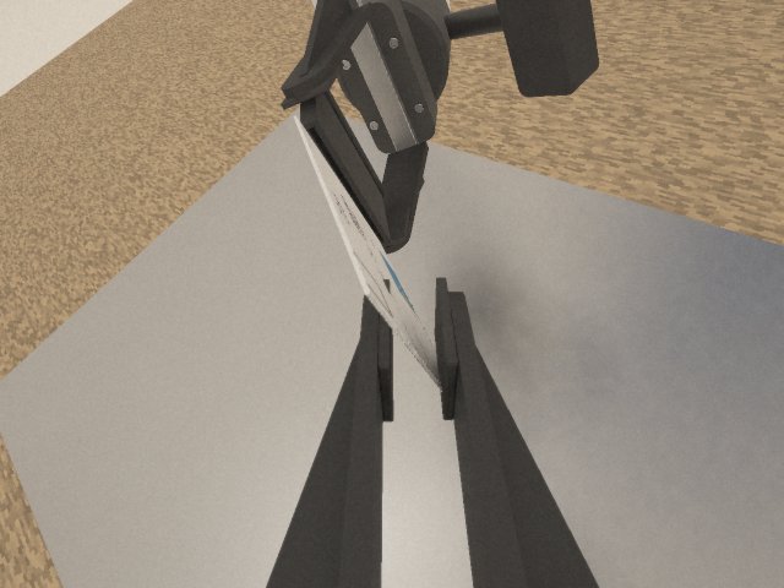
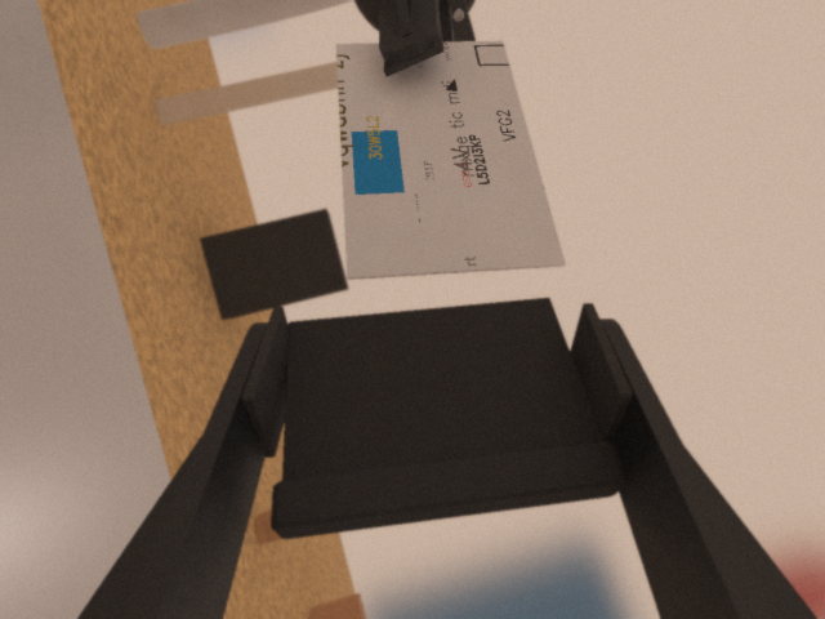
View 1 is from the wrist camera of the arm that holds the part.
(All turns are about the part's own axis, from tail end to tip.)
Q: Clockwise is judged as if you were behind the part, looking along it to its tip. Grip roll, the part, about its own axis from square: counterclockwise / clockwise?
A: Counterclockwise

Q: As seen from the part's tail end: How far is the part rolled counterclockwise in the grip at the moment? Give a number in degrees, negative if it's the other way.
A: 25
